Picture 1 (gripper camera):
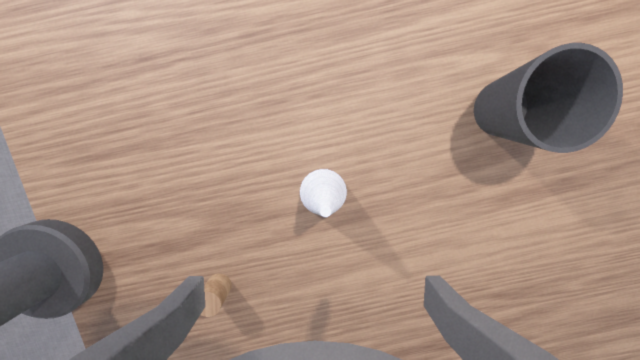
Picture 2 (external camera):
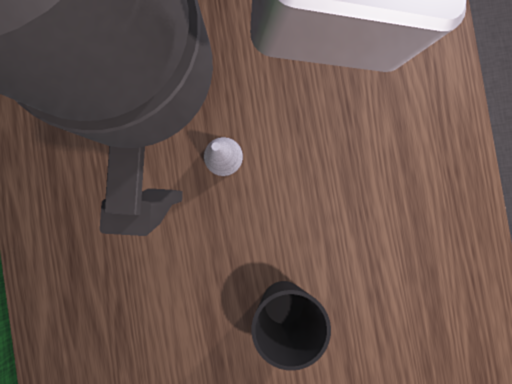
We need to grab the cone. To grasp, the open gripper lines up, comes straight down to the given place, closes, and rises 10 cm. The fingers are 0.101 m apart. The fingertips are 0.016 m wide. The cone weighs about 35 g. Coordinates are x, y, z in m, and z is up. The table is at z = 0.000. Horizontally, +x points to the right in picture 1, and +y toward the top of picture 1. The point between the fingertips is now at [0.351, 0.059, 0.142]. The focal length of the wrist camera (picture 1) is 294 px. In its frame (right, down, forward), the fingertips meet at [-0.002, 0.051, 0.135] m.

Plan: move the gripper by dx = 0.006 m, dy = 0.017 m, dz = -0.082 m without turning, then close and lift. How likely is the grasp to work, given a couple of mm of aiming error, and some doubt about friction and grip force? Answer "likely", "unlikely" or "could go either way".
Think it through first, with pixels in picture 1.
Open fingertips: [253, 210] and [393, 210]
Their height above the table: 0.061 m
Way in: clear.
The fingers overlap it by 0.006 m from their tips.
Width at the pads: 0.010 m
Once gripped, the pads press on it about 15° from head-on.
Weight: about 35 g
Center of mass: [323, 197], 0.000 m horizontally from the middle of where it's gripped
The pads can hold that.
Answer: likely

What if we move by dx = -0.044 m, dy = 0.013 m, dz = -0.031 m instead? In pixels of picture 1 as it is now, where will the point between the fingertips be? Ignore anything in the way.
[236, 241]

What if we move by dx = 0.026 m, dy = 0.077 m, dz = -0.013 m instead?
[371, 122]

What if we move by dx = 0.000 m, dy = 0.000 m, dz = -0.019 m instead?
[315, 272]

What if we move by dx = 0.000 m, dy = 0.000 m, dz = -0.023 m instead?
[315, 269]

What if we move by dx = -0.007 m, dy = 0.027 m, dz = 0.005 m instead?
[299, 238]

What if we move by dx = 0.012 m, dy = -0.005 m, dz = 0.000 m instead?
[340, 301]

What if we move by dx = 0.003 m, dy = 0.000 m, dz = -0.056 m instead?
[319, 245]

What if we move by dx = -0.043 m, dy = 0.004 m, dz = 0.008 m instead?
[214, 293]
